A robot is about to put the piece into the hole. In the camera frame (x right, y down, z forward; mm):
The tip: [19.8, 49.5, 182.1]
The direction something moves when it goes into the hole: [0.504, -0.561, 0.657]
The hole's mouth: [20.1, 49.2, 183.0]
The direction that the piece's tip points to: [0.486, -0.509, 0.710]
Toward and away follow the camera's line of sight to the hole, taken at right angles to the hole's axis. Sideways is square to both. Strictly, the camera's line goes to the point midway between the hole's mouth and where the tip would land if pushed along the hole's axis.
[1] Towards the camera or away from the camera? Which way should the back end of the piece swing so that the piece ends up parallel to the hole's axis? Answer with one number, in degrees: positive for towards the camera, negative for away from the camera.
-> -4
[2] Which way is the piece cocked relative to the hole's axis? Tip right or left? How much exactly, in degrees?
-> 0°
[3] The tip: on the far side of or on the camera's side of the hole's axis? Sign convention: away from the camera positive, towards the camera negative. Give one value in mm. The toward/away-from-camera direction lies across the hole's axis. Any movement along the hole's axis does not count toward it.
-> -0.4
